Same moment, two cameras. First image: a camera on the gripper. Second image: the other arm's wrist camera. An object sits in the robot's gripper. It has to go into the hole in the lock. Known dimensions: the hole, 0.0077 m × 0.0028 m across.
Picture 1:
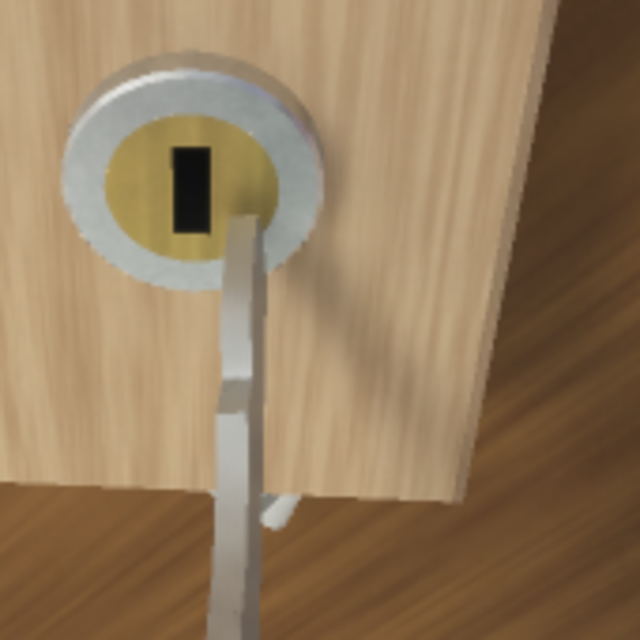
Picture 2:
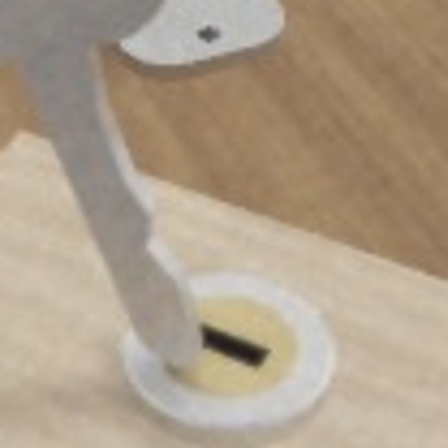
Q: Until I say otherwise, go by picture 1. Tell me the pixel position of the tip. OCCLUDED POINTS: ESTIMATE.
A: x=245, y=223
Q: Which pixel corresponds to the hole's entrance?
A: x=191, y=191
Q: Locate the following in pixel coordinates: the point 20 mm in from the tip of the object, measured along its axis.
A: x=238, y=471
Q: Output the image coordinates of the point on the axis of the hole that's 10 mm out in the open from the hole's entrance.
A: x=182, y=273
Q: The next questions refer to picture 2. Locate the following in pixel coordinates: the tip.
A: x=188, y=358
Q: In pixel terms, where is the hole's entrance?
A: x=227, y=345
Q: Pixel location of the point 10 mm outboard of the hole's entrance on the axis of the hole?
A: x=230, y=268
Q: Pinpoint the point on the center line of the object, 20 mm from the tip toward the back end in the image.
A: x=113, y=182
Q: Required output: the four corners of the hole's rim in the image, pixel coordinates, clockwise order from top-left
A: x=197, y=321, x=272, y=350, x=258, y=370, x=183, y=340
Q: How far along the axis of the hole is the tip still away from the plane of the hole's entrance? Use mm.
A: 1.1 mm
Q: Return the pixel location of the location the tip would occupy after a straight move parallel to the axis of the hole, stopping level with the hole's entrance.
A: x=188, y=366
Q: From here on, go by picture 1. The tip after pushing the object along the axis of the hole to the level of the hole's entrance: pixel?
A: x=246, y=214
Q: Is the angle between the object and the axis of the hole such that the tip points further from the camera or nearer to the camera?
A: Nearer
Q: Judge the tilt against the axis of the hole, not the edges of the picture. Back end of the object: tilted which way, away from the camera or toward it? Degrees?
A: Away from the camera, 21°
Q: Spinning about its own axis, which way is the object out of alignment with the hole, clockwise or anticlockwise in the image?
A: It's out anticlockwise.
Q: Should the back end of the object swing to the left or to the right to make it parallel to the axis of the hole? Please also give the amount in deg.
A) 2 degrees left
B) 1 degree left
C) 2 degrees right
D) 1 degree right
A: A
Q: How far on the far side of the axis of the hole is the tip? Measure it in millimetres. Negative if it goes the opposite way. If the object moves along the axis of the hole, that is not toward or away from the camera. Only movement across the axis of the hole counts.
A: +1.7
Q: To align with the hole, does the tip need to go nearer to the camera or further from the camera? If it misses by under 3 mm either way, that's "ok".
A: ok
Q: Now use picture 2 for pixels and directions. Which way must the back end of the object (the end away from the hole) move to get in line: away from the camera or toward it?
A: Toward it
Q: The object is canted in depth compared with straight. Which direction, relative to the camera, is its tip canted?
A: Toward the camera
